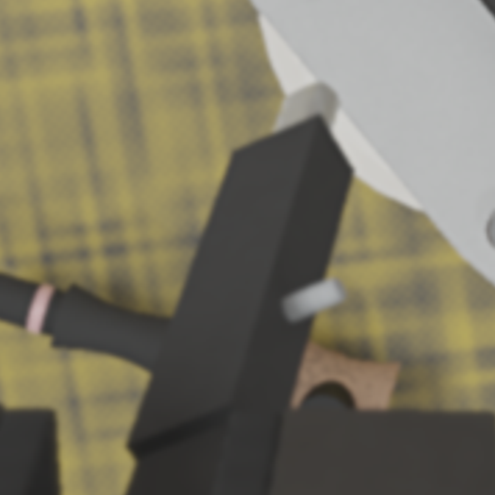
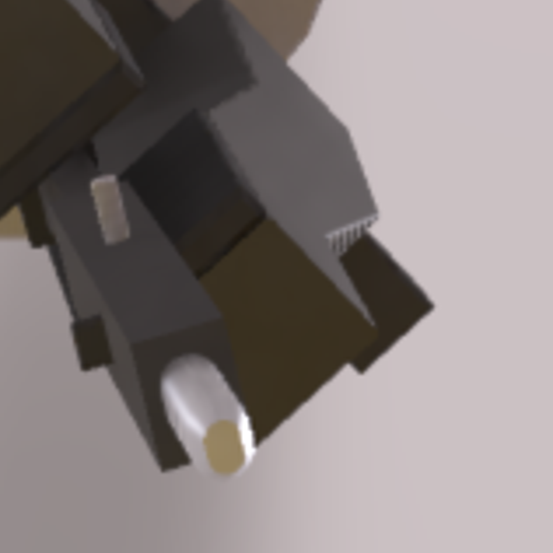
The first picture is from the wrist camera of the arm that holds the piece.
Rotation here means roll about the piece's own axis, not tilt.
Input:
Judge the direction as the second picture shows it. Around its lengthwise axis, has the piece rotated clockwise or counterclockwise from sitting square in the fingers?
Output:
Clockwise

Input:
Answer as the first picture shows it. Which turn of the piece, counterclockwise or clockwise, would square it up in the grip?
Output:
Clockwise
